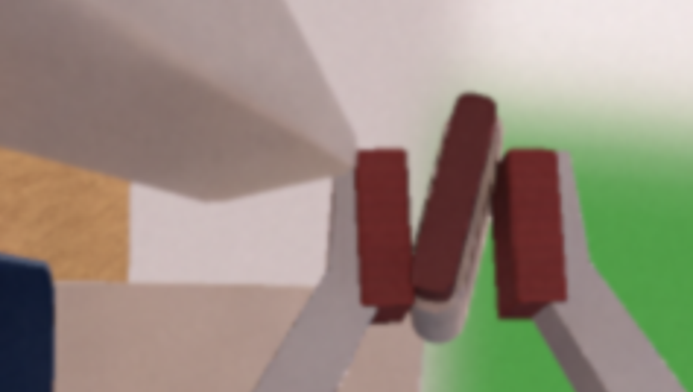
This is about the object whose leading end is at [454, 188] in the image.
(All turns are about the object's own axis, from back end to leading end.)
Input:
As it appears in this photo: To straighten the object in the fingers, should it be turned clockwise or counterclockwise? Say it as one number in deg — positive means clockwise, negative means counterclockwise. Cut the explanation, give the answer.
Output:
-17

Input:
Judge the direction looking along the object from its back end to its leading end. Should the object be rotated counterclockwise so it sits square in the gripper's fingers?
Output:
no

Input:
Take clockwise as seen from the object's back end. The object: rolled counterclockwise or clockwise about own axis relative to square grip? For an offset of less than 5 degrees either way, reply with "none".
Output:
counterclockwise
